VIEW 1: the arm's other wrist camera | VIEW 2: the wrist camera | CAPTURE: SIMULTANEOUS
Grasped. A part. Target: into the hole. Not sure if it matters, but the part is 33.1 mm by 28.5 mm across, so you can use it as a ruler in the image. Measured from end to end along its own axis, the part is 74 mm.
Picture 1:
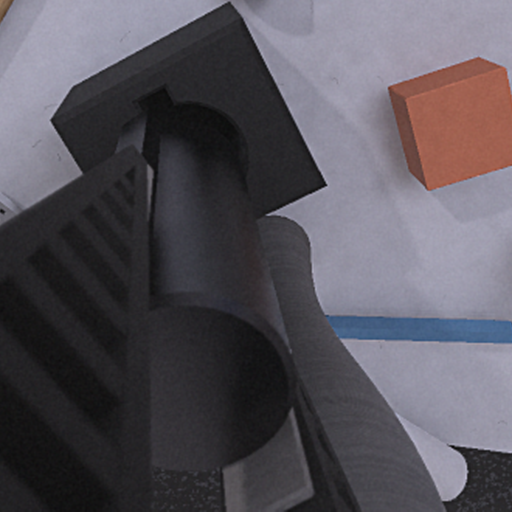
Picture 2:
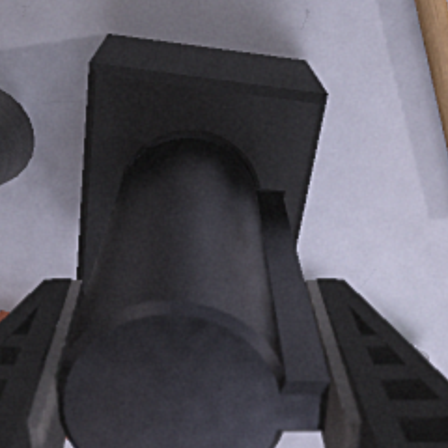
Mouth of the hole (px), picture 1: (187, 160)
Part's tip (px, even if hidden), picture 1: (182, 176)
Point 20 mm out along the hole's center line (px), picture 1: (189, 191)
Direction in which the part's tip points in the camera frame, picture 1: [0.02, -0.32, 0.95]
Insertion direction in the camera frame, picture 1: [0.02, -0.30, 0.95]
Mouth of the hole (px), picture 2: (189, 201)
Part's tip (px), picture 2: (188, 206)
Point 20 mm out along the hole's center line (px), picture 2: (188, 236)
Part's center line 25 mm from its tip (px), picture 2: (184, 253)
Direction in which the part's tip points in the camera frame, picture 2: [0.02, -0.48, 0.88]
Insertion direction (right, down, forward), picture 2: [0.01, -0.49, 0.87]
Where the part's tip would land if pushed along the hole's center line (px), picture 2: (188, 193)
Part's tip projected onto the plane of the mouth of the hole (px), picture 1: (182, 165)

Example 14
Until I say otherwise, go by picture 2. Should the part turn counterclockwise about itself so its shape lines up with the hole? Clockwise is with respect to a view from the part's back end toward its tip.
No

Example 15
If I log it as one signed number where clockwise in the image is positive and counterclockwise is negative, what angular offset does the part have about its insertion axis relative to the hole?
-7°

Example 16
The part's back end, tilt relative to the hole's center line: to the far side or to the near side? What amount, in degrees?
Near side, 1°

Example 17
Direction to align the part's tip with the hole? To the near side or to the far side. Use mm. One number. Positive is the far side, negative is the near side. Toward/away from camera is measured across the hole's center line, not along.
1.7

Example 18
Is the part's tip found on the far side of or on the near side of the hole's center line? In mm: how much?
Near side, 1.7 mm

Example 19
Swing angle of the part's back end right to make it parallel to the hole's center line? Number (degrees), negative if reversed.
1

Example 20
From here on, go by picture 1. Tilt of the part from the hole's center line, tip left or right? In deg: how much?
0°
